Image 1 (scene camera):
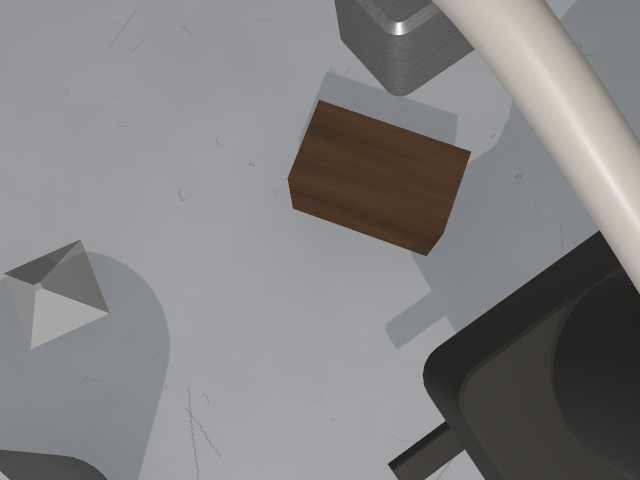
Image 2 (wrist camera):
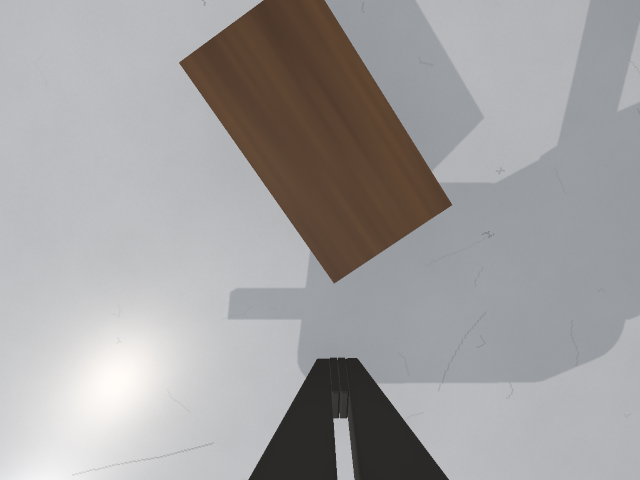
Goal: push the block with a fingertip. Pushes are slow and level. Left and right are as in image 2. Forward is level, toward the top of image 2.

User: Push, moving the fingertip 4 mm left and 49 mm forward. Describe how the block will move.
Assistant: It slides along with almost no turn.
